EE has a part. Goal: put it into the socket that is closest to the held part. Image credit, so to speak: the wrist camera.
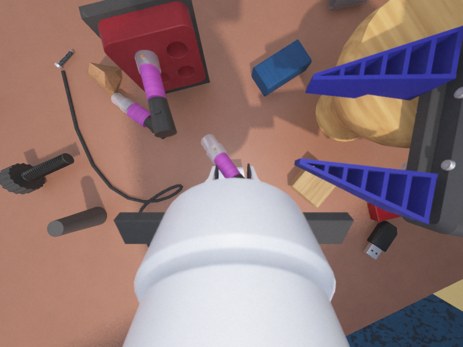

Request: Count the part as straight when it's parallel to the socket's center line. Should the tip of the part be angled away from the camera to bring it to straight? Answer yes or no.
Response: no
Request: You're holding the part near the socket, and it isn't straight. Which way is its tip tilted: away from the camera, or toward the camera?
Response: away
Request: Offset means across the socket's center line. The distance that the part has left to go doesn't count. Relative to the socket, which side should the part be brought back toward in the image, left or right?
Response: Left
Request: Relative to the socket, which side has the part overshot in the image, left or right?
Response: Right
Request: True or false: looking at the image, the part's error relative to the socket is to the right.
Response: True
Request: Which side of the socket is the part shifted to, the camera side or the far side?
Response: The far side, 1.8 mm.
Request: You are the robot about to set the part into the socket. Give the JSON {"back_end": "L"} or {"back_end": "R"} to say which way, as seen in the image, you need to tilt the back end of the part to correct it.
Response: {"back_end": "L"}
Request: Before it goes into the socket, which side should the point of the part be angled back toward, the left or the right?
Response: It should be angled back toward the right.
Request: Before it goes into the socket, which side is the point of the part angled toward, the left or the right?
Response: It's angled toward the left.
